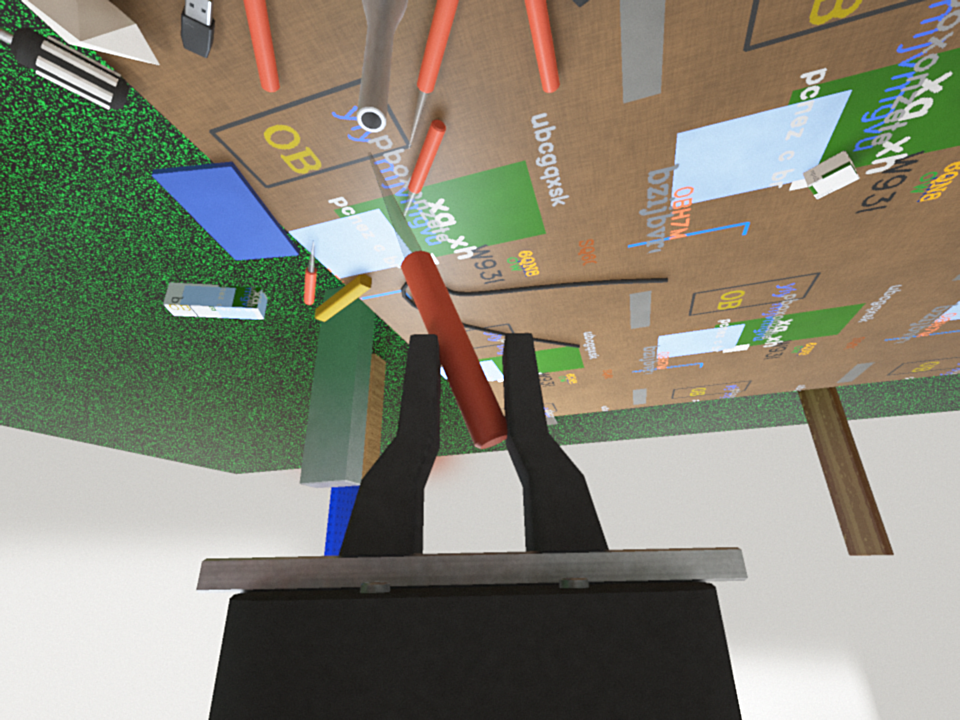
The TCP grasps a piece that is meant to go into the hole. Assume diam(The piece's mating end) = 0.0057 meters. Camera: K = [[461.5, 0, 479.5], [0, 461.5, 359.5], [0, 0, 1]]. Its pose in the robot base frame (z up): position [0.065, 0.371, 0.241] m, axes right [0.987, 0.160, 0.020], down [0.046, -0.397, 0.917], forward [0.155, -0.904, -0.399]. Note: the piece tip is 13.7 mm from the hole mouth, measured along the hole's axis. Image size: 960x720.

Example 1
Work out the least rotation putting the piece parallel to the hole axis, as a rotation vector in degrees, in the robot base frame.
[2, -21, 0]
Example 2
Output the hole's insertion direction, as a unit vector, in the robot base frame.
[0.00, 0.00, -1.00]
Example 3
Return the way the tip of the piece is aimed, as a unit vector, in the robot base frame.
[-0.37, -0.04, -0.93]
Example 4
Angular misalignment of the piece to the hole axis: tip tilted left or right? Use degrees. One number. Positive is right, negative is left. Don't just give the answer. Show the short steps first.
Tip at (369, 153)
50 mm back along its center line: (424, 281)
If it were straight, that would be at (355, 291)
The difference has a component of 67.6 px right
At about 3.79 px/mm, that's 67.6 / 3.79 = 17.8 mm
Its back end leans asin(17.8 / 50) = 21° that way, so its tip points left
Final answer: -21
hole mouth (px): (371, 120)
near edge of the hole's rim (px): (372, 111)
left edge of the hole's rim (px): (360, 118)
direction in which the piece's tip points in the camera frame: [-0.39, -0.85, 0.35]
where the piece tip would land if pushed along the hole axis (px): (372, 121)
